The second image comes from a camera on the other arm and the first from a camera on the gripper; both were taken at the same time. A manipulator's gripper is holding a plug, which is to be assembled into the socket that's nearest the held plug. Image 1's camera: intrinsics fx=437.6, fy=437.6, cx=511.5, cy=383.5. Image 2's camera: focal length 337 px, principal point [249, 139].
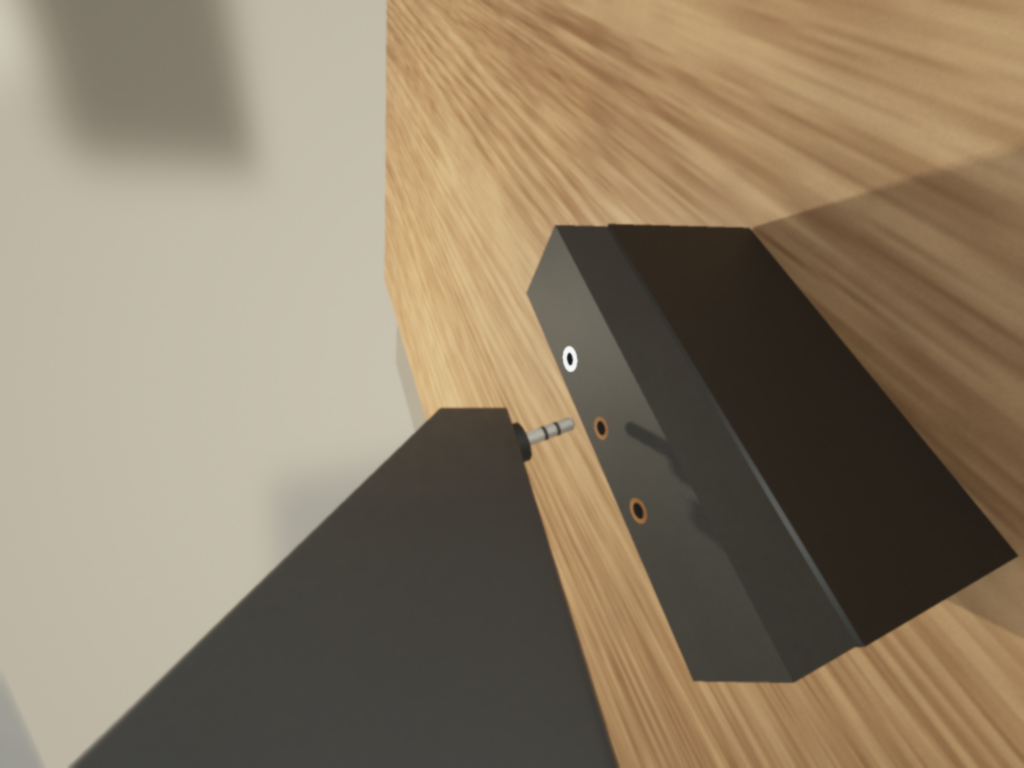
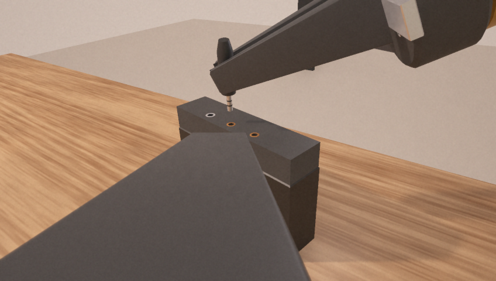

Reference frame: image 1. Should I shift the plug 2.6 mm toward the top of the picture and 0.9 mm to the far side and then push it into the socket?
No. That move goes the wrong way. Tilt the plug's rear end 9.0 degrees toward the top of the picture and 4.0 degrees to the near side, pivoting on its leading end. Shift the plug 2.6 mm toward the bottom of the picture and 0.9 mm to the far side. Then guide it straight in.
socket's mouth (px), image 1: [601, 428]
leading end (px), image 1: [571, 423]
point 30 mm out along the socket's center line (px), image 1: [493, 448]
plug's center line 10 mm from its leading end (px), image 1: [536, 435]
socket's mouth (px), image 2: [231, 124]
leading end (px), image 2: [230, 110]
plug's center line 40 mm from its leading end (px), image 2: [225, 53]
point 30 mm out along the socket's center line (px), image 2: [228, 81]
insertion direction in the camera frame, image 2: [0.04, 0.88, 0.48]
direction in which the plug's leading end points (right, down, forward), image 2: [0.04, 0.78, 0.62]
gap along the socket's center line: 8.7 mm
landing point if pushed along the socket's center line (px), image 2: [231, 122]
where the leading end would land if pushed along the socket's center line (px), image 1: [600, 417]
